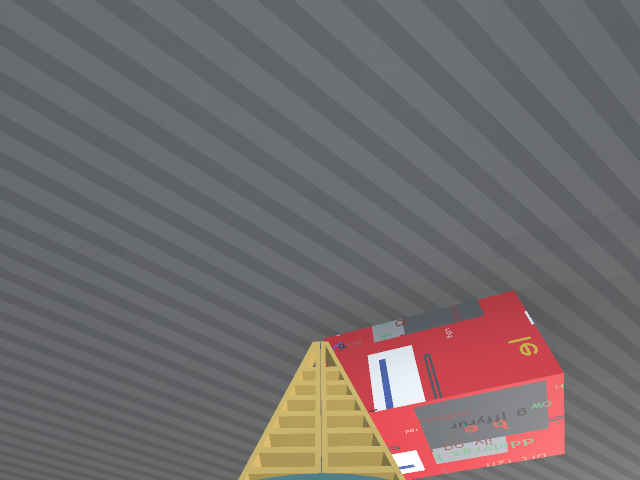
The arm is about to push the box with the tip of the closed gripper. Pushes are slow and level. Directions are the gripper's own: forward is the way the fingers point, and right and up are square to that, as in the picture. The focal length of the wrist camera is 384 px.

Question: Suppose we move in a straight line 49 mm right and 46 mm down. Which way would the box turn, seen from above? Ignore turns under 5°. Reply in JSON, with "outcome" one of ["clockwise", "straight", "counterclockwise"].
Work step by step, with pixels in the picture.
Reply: The push goes from [320, 349] to [432, 416].
In the picture, it goes mostly right.
The center of mass is at [437, 393]. Projected to the push's height, it's at [446, 425].
The push's line passes through the center of mass.
Pushing right, through the center of mass, slides it with almost no turn.
Answer: {"outcome": "straight"}

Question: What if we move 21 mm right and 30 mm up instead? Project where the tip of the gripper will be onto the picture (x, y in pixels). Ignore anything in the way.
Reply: [385, 286]
